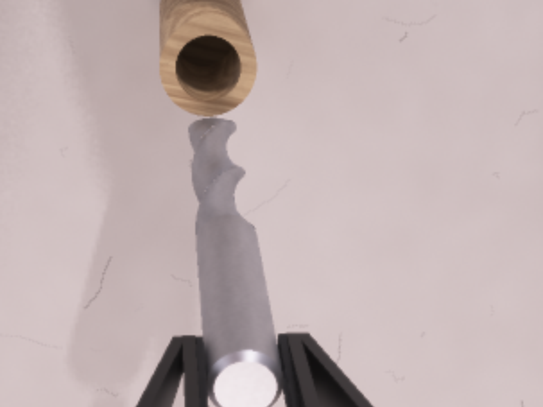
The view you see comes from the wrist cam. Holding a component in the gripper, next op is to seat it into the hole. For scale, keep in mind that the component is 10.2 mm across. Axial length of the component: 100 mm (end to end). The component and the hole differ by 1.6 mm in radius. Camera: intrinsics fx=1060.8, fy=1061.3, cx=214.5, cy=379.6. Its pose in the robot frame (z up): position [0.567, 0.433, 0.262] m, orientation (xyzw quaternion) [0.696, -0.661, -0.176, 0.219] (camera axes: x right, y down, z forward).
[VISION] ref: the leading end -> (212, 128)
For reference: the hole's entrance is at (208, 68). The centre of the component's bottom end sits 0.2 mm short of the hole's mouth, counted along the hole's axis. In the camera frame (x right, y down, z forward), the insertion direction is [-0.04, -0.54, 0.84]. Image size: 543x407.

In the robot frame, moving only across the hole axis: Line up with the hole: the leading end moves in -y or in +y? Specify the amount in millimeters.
1.7 mm +y
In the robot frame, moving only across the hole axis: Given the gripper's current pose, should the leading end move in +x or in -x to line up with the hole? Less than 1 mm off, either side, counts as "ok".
+x
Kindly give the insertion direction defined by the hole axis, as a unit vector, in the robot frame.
[0.00, 0.00, -1.00]
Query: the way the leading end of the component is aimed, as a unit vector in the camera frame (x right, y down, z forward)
[-0.04, -0.54, 0.84]
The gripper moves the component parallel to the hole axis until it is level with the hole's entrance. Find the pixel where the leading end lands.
(212, 128)
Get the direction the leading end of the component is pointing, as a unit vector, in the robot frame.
[0.00, 0.00, -1.00]
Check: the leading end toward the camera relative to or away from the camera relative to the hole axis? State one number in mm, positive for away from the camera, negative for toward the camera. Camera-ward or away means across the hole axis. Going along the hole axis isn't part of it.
12.4
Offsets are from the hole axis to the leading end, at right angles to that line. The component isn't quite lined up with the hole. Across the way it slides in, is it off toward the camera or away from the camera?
away
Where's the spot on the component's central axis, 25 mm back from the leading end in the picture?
(218, 173)
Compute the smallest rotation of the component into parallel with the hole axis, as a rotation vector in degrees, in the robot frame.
[0, 0, 0]
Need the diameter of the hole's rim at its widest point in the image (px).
66
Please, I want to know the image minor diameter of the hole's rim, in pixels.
65
